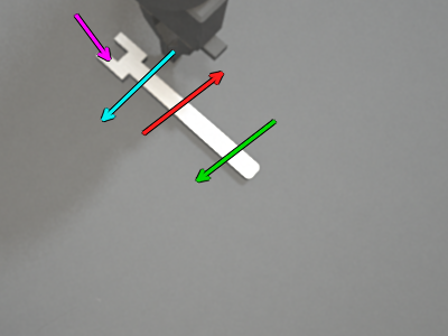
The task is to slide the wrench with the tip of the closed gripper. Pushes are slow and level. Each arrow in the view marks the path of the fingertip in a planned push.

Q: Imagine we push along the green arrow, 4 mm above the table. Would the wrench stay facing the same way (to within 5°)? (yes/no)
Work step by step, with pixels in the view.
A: The push goes from (273, 121) to (198, 179).
In the view, it goes mostly left.
The center of mass is at (171, 101).
The push's line passes below the center of mass.
Pushing left, below the center of mass, turns it clockwise.
Answer: no
